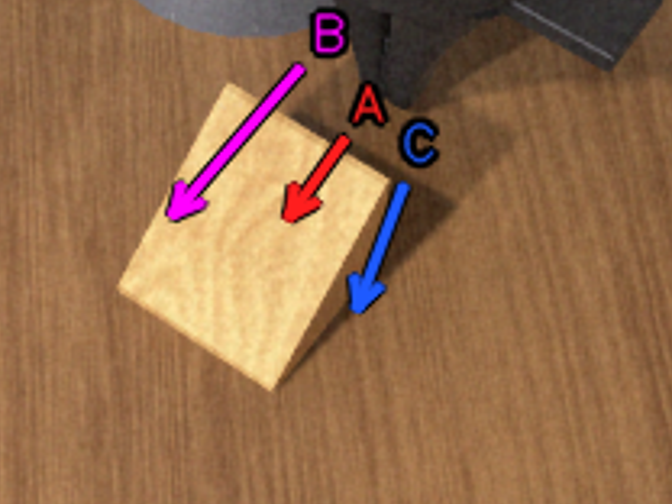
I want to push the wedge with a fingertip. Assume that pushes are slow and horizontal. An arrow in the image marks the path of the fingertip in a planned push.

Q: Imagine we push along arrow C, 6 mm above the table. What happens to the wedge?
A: It slides, and turns clockwise by about 45° (seen from above).
